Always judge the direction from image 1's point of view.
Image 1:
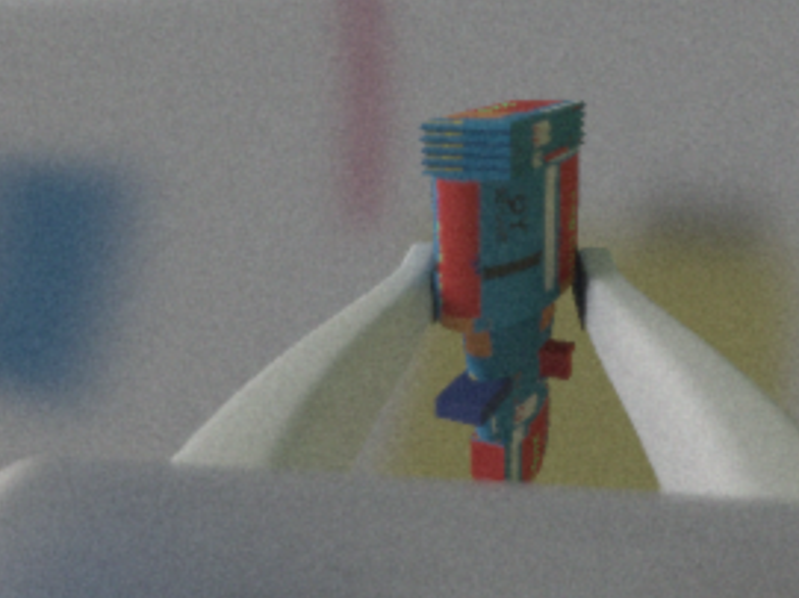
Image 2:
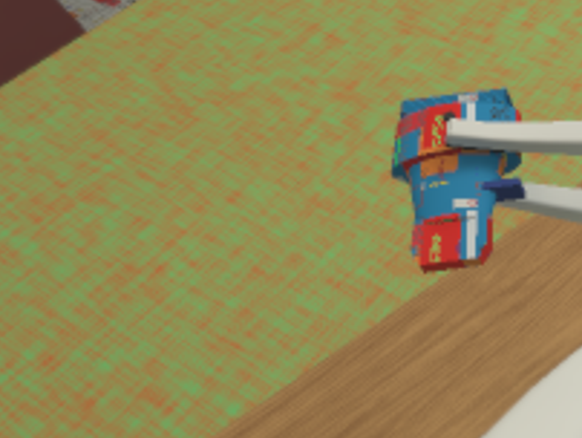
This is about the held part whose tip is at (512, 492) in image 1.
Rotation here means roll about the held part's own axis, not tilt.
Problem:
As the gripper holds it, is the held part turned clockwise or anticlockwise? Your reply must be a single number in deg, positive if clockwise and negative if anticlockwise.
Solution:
+21
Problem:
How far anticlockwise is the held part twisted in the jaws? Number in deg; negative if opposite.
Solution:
-21
